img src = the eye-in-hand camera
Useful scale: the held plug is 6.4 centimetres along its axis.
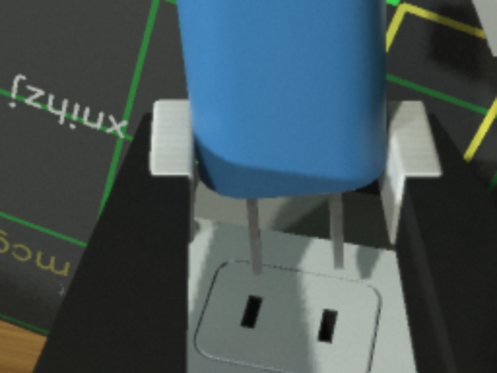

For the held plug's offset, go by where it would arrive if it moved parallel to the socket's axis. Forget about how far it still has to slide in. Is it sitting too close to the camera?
No

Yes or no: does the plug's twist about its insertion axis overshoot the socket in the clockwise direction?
No

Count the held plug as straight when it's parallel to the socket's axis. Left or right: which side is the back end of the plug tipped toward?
Left

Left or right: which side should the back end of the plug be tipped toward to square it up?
Right

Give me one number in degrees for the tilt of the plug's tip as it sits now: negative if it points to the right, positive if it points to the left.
-6°

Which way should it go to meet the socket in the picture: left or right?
Left

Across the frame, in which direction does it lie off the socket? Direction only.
right

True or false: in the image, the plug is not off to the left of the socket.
True

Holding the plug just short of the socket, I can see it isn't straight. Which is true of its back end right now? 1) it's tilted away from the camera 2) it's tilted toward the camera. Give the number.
1
